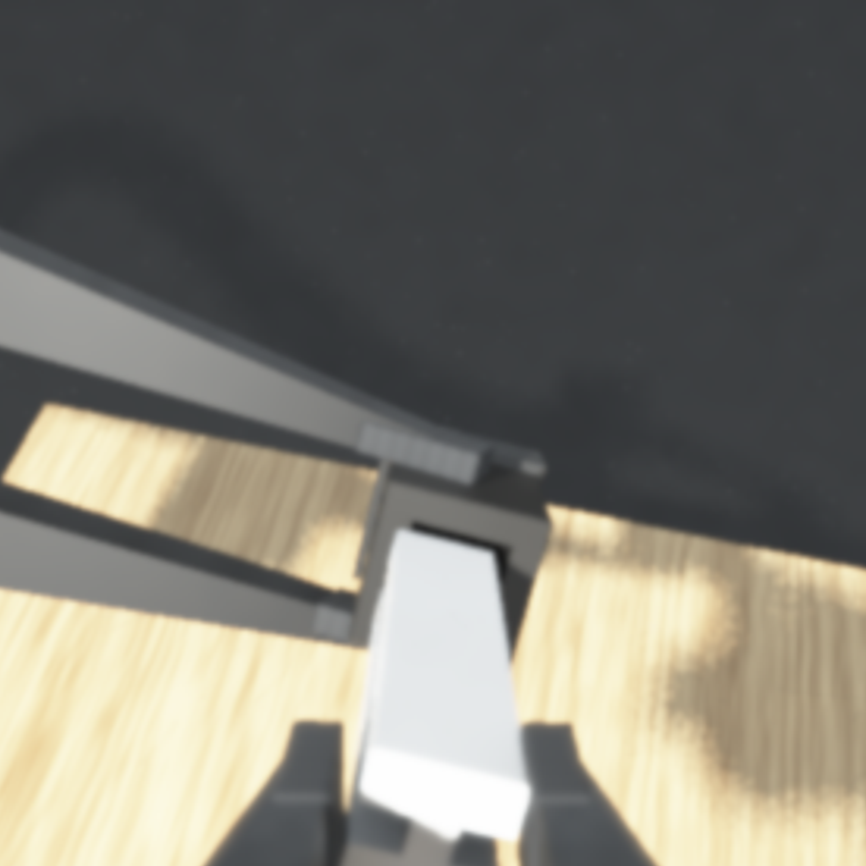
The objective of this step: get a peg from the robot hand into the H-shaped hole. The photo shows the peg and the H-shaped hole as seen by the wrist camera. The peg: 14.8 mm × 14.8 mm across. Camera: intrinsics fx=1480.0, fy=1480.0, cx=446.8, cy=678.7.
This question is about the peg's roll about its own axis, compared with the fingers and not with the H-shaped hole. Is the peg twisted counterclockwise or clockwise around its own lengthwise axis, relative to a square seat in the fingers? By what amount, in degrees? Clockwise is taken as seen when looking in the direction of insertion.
clockwise, 14°

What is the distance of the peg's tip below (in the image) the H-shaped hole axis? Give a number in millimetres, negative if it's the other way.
0.0

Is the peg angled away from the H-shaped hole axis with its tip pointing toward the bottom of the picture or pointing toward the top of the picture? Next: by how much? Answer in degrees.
0°

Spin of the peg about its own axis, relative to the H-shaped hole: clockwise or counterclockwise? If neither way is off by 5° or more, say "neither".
neither

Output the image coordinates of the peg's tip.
(432, 587)

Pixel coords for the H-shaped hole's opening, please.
(449, 582)

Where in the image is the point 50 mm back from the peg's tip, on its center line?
(432, 688)

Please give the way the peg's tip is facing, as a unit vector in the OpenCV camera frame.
[-0.01, -0.31, 0.95]

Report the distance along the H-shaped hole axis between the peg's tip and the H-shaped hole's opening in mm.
Can't tell exactly from nearly end-on: probably 0 to 19 mm. A look from the side would settle it.

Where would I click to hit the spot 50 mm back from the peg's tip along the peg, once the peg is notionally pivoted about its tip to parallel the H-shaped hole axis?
(432, 688)

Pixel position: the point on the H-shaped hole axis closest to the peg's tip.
(449, 586)
